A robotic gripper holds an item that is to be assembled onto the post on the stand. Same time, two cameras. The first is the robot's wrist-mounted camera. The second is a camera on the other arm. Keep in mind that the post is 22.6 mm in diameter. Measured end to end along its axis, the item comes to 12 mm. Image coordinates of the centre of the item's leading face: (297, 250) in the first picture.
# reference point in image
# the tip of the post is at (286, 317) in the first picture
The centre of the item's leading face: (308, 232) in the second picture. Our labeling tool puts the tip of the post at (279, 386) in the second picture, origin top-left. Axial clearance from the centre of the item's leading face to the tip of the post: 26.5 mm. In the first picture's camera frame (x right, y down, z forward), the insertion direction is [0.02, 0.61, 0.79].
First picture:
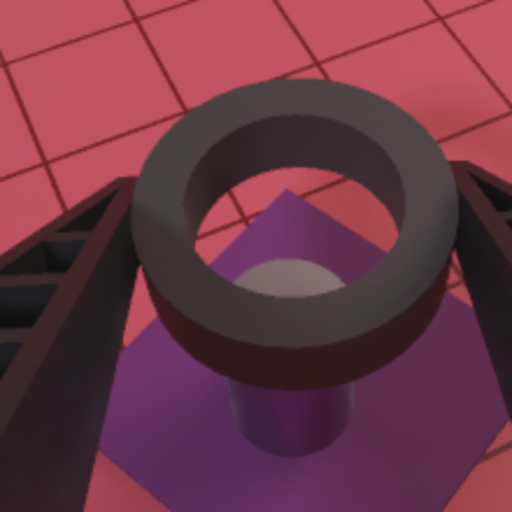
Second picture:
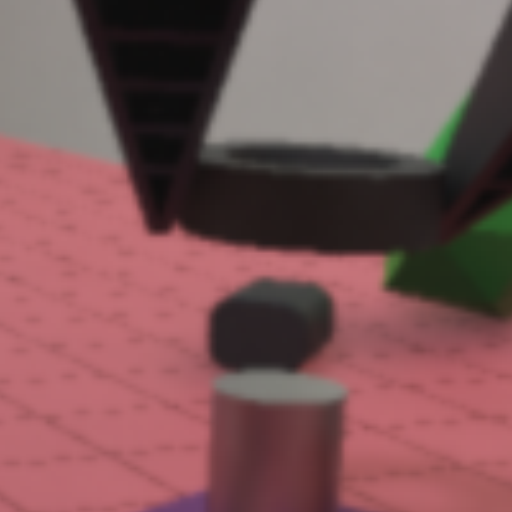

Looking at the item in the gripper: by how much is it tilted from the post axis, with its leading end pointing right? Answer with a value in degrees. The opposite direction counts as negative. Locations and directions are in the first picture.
1
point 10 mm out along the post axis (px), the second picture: (283, 327)
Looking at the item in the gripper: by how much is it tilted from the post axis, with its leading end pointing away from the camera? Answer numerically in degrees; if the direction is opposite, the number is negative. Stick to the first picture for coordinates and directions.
1
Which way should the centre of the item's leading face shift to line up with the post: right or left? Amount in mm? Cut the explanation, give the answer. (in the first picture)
left, 2 mm
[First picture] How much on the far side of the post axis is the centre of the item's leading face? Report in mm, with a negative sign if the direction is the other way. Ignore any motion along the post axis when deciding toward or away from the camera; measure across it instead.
-5
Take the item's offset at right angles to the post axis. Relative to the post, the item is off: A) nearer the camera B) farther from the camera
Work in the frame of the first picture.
A
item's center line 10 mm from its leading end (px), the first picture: (294, 209)
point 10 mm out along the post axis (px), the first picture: (284, 285)
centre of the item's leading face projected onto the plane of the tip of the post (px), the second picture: (297, 393)
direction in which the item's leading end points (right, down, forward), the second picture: [-0.05, 0.96, 0.28]
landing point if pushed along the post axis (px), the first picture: (301, 342)
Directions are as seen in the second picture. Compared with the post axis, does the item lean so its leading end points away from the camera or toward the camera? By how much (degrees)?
away, 1°
